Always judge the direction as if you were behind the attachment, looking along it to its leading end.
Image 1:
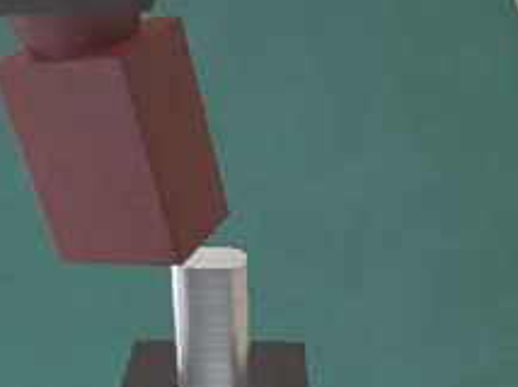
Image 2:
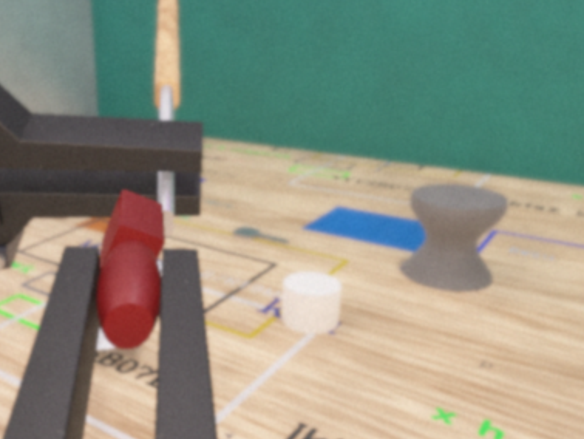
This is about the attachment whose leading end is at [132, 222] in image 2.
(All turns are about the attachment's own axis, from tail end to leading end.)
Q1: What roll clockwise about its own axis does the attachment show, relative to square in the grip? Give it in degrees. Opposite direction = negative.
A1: 22
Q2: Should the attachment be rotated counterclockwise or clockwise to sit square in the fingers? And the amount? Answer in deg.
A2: counterclockwise, 22 degrees
